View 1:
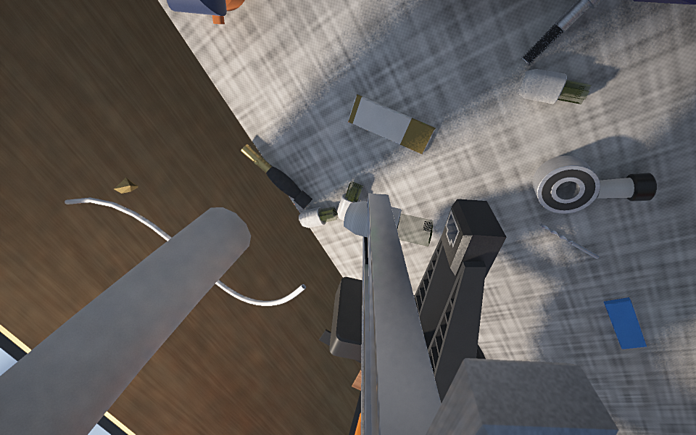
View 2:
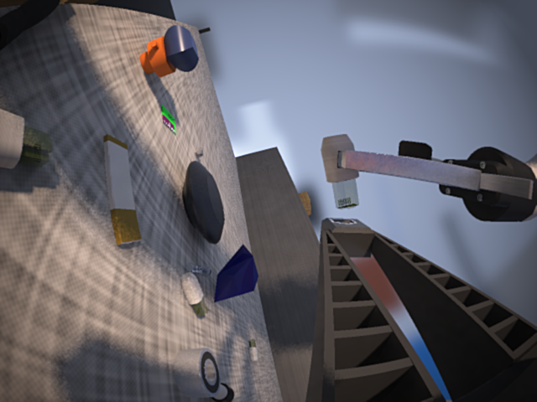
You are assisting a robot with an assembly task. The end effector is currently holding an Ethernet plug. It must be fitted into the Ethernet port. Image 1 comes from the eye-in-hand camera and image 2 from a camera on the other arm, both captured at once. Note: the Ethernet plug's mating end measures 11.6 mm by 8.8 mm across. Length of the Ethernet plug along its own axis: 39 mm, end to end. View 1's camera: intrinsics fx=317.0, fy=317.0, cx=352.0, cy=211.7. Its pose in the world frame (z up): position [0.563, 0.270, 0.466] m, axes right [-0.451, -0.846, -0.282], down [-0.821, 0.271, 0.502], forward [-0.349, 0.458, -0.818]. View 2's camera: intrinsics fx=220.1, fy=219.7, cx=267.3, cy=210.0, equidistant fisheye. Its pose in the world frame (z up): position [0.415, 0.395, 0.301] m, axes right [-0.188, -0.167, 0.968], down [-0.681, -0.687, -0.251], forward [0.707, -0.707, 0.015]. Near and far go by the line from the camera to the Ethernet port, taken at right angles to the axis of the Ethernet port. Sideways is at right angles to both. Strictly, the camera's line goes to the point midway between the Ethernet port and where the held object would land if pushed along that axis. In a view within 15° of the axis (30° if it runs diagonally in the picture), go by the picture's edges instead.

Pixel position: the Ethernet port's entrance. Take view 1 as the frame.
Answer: [452, 228]

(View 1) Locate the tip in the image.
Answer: [431, 233]

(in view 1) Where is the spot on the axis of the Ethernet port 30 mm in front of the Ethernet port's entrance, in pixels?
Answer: [384, 223]

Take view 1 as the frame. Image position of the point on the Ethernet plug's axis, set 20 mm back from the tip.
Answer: [387, 223]

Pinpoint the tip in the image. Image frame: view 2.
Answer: [347, 206]

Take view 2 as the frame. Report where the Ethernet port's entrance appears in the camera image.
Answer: [342, 220]

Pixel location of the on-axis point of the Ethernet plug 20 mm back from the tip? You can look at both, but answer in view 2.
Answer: [341, 170]

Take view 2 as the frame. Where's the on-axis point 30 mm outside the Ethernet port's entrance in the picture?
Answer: [347, 167]

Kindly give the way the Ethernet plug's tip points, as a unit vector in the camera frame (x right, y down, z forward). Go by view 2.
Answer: [0.22, 0.96, 0.20]

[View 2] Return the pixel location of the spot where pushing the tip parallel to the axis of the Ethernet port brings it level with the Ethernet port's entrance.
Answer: [345, 222]

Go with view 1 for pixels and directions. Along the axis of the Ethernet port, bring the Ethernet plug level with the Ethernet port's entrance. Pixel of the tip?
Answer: [450, 234]

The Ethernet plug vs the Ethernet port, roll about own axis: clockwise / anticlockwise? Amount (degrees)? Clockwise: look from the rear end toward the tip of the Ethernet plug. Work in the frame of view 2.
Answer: 6° anticlockwise

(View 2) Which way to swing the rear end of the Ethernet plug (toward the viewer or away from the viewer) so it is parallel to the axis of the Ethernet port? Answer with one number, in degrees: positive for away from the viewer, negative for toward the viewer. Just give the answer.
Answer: +6

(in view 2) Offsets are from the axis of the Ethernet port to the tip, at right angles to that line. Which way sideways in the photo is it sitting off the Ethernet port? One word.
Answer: right

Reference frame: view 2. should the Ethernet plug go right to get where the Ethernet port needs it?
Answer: no

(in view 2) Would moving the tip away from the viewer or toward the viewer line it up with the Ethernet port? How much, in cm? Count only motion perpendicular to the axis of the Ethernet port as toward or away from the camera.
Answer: 0.25 cm away

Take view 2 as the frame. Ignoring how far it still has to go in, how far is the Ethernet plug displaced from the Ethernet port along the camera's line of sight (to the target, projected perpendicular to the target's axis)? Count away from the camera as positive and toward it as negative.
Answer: -2.5 mm

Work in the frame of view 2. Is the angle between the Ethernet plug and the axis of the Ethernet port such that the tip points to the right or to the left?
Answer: Right

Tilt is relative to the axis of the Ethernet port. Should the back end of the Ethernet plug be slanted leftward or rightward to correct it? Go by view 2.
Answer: It should be slanted rightward.
